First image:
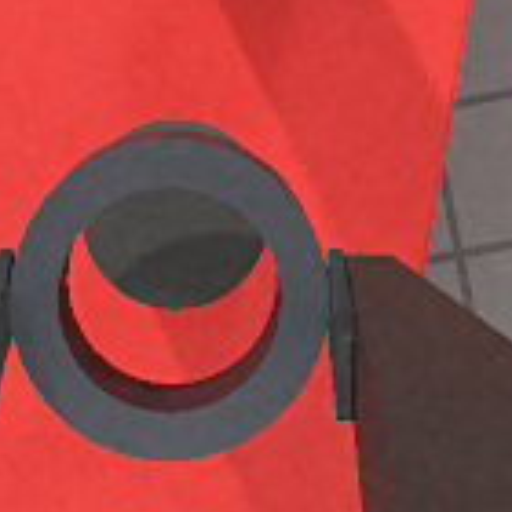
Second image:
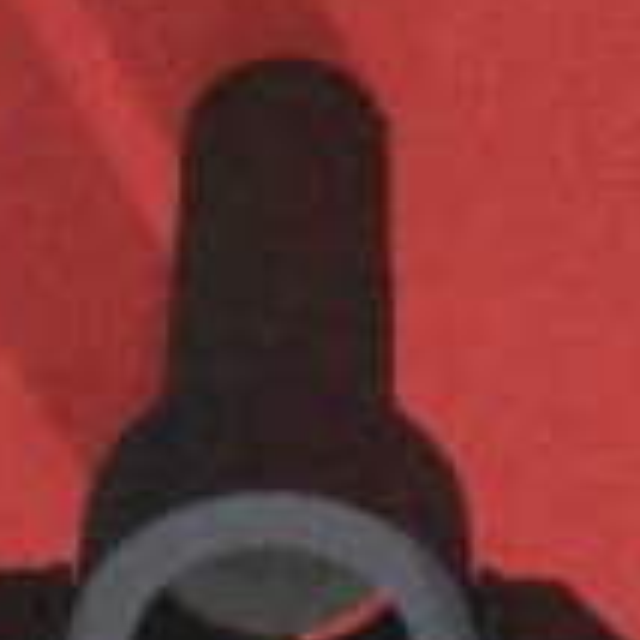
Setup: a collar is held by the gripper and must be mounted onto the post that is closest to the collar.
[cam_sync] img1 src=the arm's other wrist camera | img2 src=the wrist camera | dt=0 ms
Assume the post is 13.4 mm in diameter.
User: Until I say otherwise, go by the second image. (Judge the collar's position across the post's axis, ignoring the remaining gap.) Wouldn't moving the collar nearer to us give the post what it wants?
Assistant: No
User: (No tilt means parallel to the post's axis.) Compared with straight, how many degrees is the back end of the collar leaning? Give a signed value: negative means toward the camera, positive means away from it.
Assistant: -3°
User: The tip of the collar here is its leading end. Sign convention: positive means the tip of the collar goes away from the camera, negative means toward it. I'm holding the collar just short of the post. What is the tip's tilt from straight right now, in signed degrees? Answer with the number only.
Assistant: 3
